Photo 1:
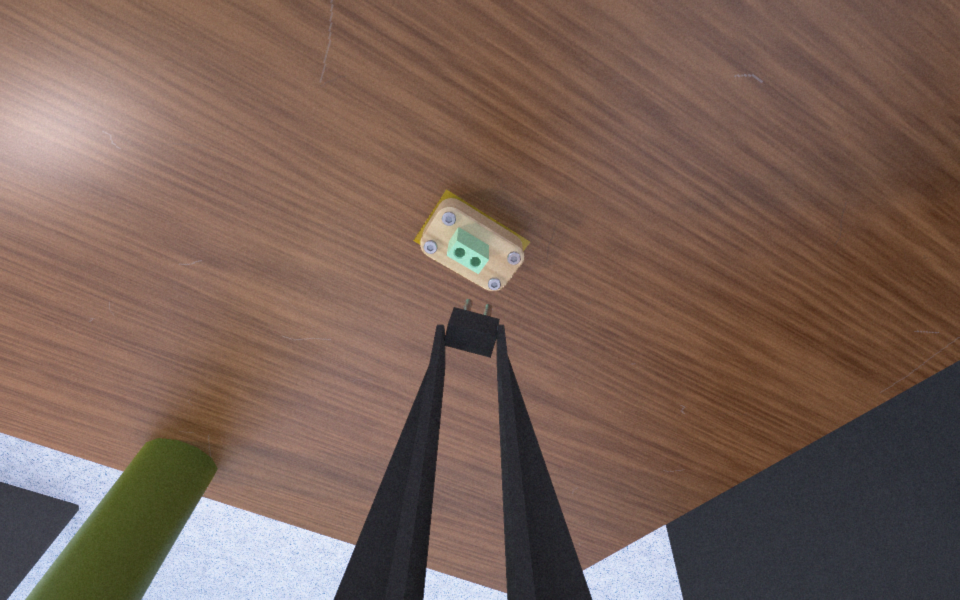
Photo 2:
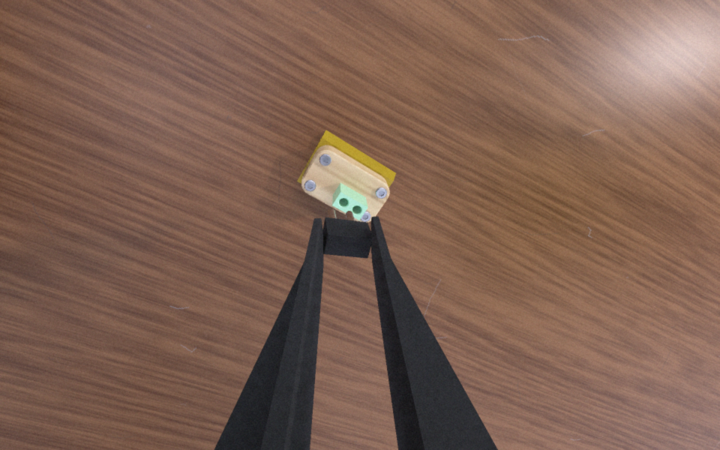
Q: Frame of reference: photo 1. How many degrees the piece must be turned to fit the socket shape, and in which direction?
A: 20° clockwise

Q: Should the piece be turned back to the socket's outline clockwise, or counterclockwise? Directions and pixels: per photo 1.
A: clockwise

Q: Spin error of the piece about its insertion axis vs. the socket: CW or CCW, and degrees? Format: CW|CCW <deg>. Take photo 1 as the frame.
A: CCW 20

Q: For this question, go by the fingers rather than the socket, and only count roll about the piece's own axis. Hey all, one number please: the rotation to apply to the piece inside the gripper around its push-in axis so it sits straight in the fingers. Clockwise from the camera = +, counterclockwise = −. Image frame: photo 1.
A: -13°

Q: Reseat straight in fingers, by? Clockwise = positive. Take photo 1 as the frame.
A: -13°

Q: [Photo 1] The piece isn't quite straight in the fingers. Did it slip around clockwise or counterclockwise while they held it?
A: It slipped around clockwise, 13 degrees.

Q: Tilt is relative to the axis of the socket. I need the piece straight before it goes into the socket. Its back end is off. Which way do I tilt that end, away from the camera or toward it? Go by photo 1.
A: Away from the camera.

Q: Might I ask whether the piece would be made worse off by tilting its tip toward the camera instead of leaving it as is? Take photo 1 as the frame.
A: No

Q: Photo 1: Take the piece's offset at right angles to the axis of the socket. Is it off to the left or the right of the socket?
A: right

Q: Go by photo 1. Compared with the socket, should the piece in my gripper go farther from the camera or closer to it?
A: It should go closer to the camera.

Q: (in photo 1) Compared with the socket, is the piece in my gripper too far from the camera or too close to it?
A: It's too far from the camera.

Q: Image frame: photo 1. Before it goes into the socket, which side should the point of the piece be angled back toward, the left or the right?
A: It should be angled back toward the left.

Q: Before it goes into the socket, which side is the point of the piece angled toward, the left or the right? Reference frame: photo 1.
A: It's angled toward the right.

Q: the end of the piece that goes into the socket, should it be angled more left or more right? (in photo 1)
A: left
